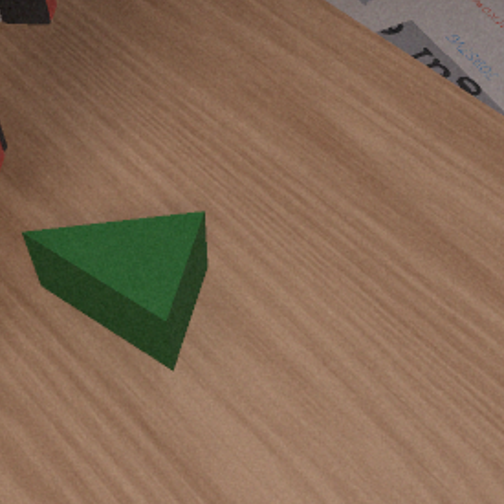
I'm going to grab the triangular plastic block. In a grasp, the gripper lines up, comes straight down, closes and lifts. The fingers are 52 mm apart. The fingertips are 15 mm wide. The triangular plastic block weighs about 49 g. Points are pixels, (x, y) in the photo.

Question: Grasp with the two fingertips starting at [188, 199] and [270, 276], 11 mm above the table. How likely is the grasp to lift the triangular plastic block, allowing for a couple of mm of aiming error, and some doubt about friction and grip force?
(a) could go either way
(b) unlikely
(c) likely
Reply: b
